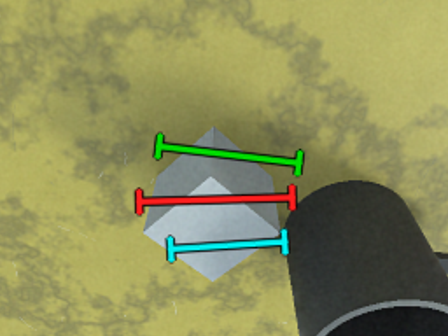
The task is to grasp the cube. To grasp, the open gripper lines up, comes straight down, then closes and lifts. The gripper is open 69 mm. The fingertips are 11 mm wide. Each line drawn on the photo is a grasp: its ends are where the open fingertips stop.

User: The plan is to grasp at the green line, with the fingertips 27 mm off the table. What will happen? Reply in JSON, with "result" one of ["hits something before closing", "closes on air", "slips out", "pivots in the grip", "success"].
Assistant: {"result": "slips out"}
